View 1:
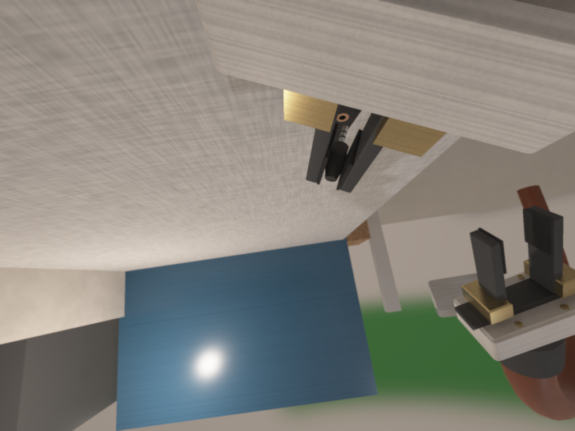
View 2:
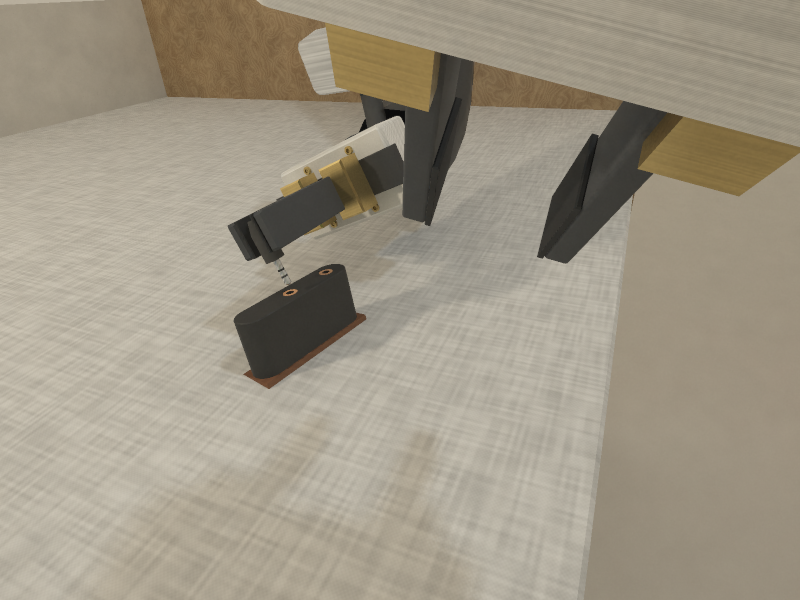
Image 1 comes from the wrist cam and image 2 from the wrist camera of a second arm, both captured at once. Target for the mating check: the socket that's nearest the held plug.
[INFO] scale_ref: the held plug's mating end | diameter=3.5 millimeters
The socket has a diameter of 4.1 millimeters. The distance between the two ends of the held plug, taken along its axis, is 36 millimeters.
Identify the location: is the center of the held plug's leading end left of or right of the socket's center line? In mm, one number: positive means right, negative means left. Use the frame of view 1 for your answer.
1.5
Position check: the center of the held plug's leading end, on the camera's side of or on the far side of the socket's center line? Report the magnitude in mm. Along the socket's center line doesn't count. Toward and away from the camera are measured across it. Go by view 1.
Far side, 1.4 mm
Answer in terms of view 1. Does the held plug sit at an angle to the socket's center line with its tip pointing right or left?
Right
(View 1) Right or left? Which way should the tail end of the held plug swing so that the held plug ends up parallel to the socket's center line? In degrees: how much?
Right, 16°
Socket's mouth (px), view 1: (342, 117)
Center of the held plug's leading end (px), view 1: (345, 126)
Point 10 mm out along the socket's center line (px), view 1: (343, 132)
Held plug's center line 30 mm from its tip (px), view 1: (333, 170)
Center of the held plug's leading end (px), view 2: (288, 284)
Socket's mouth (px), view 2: (290, 292)
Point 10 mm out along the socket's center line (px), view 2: (284, 274)
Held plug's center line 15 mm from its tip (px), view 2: (274, 257)
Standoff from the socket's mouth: 5.4 mm
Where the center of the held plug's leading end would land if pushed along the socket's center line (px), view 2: (291, 293)
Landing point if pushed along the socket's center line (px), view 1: (345, 118)
